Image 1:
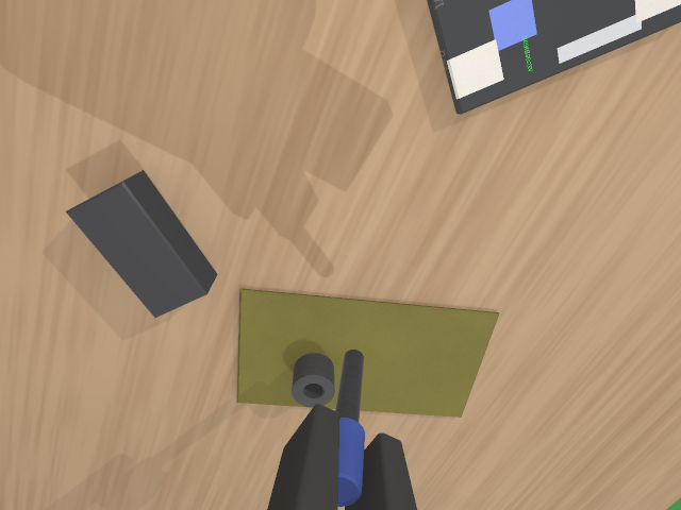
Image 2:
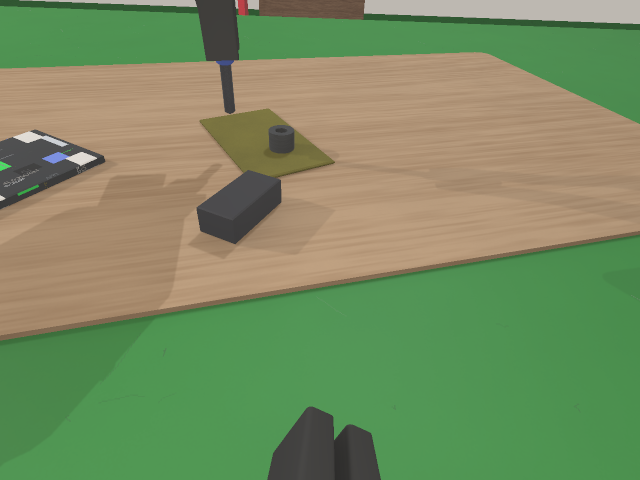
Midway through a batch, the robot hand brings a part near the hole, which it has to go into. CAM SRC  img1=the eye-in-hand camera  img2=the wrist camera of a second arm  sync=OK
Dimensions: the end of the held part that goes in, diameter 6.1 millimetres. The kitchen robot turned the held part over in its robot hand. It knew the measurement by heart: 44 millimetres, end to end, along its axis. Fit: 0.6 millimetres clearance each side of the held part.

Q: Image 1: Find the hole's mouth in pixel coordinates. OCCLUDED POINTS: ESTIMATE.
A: [313, 391]
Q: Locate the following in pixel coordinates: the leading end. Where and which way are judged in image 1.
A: [354, 356]
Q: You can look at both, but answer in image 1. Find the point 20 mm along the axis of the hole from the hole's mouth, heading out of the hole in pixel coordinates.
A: [311, 439]
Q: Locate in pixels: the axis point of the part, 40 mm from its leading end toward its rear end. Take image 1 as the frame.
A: [340, 472]
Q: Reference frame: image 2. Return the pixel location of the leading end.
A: [230, 111]
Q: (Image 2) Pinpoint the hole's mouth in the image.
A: [281, 130]
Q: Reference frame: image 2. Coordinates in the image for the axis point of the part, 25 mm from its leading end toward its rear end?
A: [225, 69]
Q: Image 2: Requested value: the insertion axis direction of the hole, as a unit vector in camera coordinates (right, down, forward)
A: [-0.04, 0.79, 0.62]
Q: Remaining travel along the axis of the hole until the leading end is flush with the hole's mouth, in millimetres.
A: 12 mm
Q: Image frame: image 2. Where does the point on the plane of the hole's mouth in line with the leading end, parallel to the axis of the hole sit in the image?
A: [232, 132]
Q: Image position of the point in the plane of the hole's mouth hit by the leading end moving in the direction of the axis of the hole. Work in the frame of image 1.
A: [351, 331]
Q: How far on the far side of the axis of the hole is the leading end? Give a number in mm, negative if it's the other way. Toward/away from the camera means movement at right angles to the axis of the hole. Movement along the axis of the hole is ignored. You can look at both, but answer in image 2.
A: -1
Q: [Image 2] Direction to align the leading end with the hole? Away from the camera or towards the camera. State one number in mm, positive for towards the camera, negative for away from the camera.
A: -1
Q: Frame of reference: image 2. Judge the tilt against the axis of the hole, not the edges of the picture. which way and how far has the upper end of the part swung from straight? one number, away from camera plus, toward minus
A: -9°
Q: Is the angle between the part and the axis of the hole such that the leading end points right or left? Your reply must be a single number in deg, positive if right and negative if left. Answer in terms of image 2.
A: -1
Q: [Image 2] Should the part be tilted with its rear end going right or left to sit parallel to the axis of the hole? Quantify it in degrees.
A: Left, 1 degree
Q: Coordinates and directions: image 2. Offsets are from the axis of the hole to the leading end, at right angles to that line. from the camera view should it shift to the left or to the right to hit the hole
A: to the right
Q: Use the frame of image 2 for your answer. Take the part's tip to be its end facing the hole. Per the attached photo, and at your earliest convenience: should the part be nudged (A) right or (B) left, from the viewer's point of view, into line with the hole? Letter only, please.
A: A
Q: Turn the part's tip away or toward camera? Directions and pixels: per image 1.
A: toward
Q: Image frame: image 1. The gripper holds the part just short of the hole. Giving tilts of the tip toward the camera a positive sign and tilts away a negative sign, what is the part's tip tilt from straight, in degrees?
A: -4°
